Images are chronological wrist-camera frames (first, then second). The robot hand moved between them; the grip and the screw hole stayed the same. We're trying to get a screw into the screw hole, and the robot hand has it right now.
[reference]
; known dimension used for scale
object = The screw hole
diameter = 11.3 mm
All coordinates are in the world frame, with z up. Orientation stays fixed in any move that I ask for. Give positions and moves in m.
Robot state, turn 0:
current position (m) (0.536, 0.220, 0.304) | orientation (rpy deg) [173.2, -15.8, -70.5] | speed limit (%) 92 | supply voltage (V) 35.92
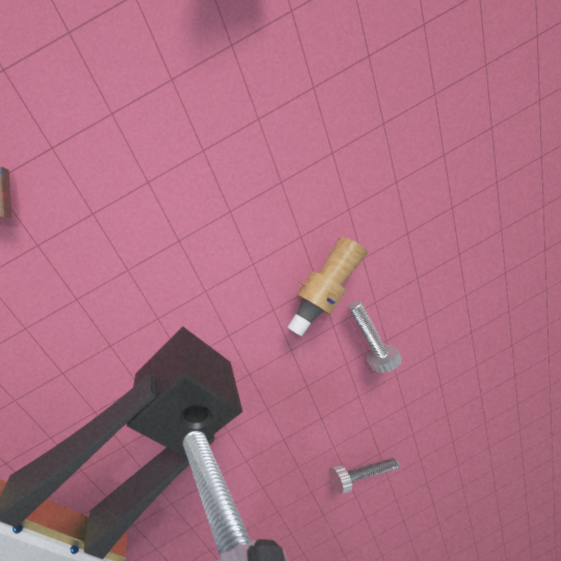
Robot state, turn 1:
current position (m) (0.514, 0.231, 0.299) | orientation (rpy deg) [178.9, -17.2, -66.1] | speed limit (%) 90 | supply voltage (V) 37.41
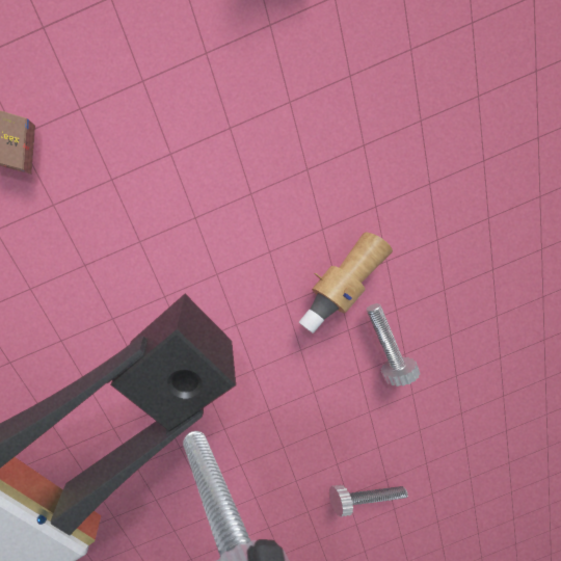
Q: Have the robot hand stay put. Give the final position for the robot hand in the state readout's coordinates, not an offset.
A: (0.514, 0.231, 0.299)
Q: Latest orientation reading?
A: [178.9, -17.2, -66.1]
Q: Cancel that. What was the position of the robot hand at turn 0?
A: (0.536, 0.220, 0.304)
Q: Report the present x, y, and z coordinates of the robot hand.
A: (0.514, 0.231, 0.299)
